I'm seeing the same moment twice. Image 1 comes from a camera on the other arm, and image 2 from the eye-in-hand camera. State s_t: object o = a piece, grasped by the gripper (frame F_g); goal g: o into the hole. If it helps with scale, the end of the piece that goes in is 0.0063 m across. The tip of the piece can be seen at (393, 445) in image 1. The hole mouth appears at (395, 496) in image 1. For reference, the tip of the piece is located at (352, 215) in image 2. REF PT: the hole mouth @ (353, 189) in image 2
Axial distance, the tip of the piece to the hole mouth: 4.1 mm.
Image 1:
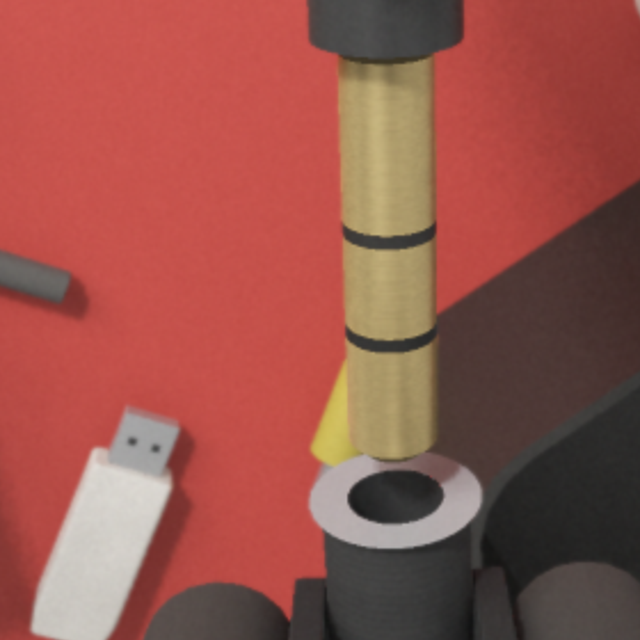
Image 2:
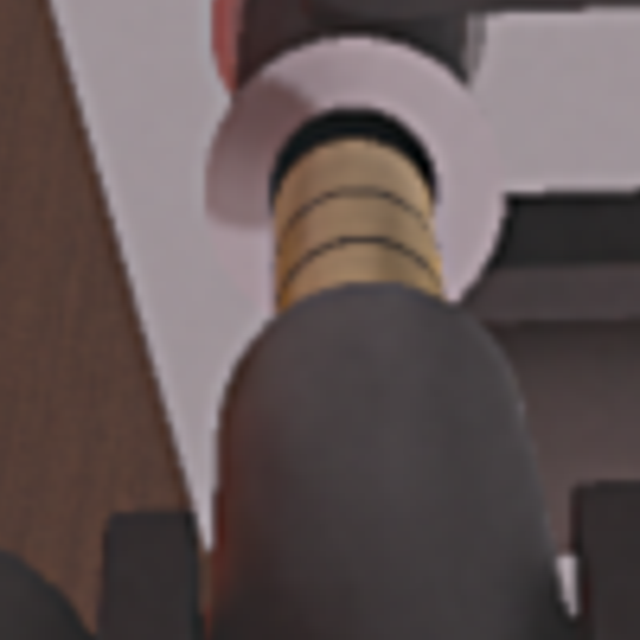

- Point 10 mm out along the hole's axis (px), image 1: (389, 371)
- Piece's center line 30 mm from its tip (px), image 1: (386, 37)
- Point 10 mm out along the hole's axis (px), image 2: (355, 255)
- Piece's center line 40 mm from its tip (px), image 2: (379, 537)
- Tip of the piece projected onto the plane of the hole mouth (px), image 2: (351, 189)
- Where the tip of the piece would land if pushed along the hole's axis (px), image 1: (395, 496)
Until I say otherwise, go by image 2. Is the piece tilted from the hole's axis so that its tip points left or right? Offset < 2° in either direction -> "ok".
ok
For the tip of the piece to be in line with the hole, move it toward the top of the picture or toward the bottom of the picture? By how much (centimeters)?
0.00 cm
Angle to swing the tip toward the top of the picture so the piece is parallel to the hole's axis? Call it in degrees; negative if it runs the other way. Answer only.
+1.4
